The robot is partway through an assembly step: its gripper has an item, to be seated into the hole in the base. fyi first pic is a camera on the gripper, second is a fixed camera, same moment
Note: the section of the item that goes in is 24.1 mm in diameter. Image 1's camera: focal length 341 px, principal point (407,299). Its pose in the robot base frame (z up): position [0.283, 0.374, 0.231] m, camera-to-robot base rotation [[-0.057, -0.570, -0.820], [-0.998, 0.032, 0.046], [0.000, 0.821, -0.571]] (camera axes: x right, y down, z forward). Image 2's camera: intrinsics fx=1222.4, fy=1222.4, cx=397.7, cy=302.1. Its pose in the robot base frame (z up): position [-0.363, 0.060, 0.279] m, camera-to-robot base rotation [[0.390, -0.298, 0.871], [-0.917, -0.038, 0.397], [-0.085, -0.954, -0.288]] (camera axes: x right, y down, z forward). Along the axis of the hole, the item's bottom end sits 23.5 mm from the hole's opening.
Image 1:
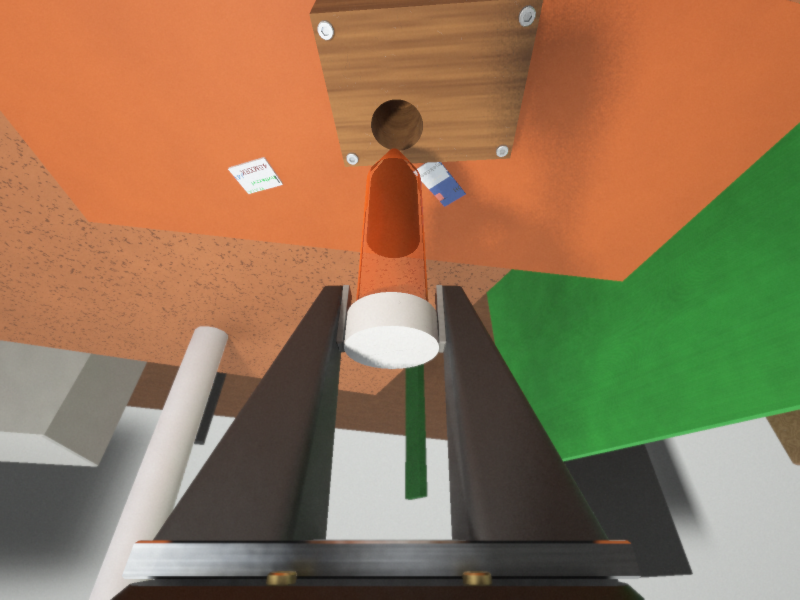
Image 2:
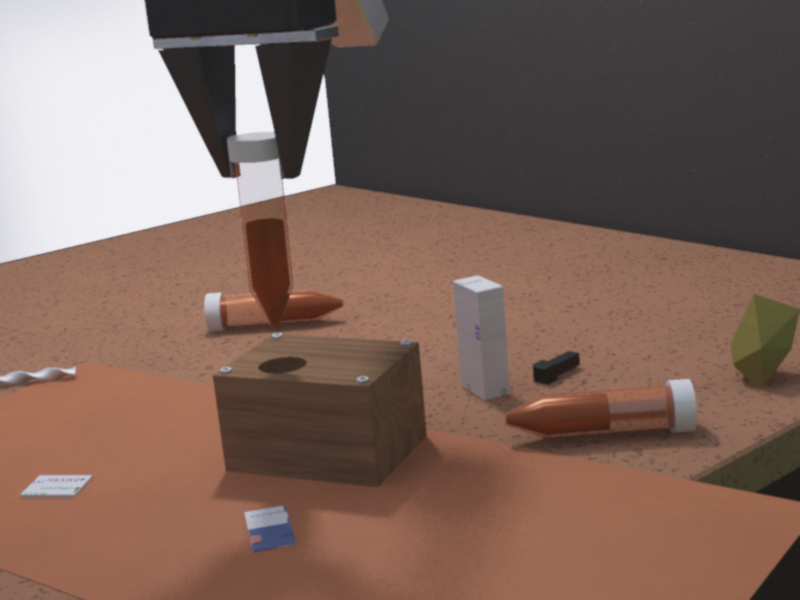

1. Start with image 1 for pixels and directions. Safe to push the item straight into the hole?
Yes. It's lined up and straight, so guide it straight in.

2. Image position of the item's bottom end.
(394,154)

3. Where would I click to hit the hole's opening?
(397,126)

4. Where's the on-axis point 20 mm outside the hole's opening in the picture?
(396,148)

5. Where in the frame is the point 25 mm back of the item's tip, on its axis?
(393,187)

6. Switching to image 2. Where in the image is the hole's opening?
(282,365)

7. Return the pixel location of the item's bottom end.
(275,324)

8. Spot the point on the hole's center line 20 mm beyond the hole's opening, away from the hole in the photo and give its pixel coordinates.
(278,330)

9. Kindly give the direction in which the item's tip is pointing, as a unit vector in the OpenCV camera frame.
[0.07, 0.95, 0.29]

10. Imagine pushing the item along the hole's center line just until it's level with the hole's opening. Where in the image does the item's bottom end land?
(280,365)

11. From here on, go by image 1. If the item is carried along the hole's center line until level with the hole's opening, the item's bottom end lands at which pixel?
(395,127)
